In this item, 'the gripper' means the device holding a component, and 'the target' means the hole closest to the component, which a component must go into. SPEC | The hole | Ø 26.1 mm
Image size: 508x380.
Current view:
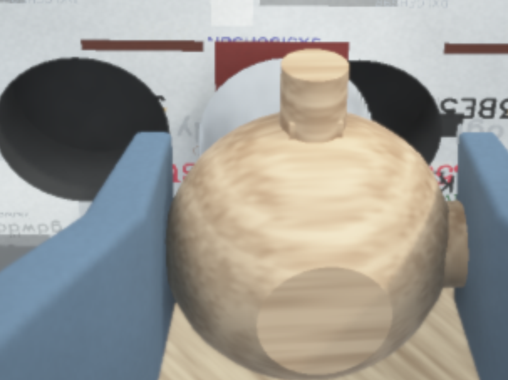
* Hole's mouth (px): [354, 134]
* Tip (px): [284, 131]
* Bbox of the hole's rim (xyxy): [267, 60, 442, 203]
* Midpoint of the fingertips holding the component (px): [314, 219]
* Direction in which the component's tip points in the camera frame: [-0.09, -0.40, 0.91]
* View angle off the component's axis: 32°
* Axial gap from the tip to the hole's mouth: 1.8 mm
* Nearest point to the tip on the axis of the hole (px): [355, 141]
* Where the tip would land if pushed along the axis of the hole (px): [283, 124]

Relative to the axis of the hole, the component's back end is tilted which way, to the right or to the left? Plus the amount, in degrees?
5° right

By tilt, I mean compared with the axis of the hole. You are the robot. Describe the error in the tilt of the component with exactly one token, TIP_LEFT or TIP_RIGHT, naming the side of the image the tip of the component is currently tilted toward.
TIP_LEFT

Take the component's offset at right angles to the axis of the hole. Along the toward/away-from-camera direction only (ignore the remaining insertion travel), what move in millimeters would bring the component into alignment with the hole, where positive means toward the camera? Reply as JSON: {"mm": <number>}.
{"mm": -3.1}

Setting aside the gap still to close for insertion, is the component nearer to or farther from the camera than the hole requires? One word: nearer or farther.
nearer

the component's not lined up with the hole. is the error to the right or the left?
to the left
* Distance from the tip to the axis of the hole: 10.7 mm
